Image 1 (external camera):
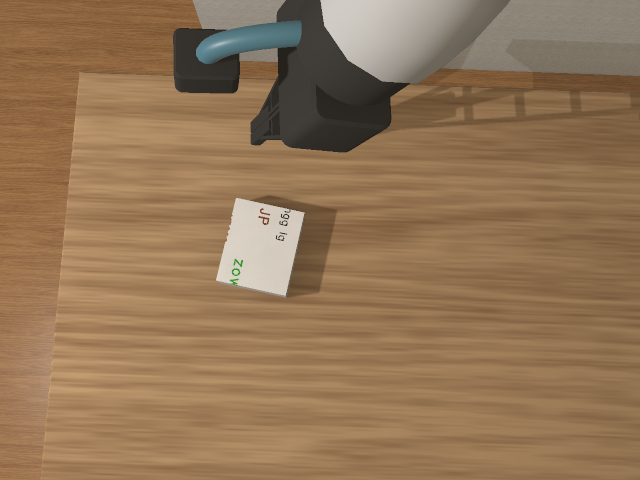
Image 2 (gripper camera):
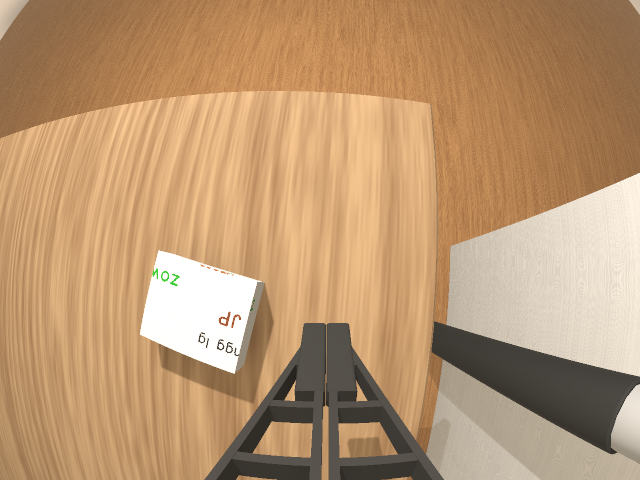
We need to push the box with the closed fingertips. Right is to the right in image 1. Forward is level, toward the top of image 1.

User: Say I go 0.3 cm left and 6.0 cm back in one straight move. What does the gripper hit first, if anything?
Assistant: Nothing
